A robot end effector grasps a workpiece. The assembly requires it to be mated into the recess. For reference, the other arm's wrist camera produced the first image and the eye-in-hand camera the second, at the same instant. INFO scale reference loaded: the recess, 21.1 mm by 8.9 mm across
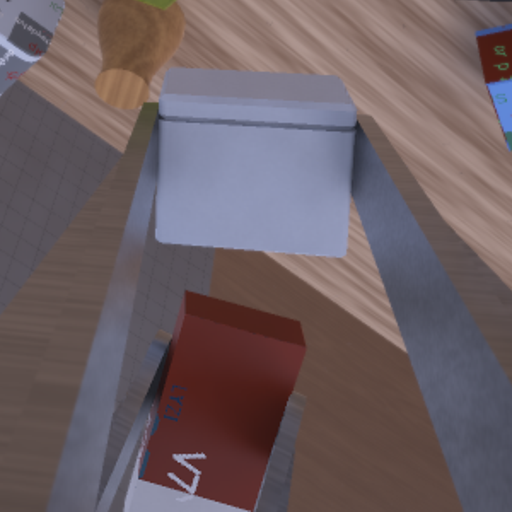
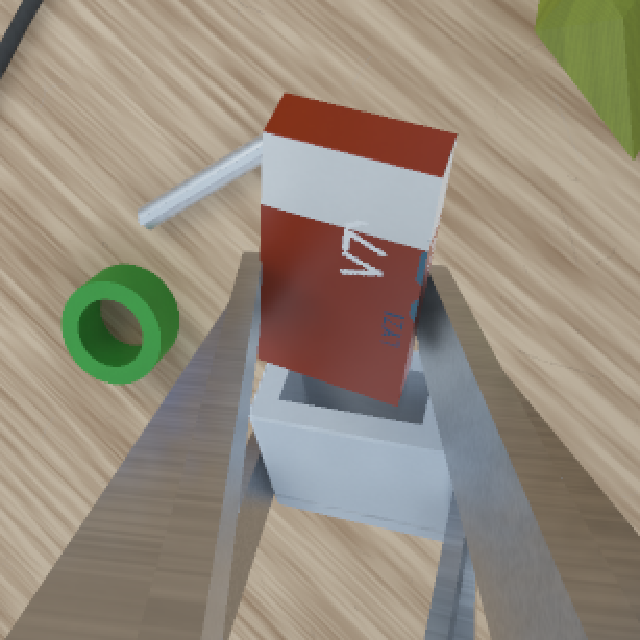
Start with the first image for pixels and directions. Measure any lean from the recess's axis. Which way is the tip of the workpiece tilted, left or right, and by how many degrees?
Right, 13 degrees
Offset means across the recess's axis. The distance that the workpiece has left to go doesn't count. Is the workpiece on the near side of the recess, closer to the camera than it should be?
Yes
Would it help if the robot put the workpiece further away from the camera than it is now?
Yes
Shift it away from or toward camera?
Away
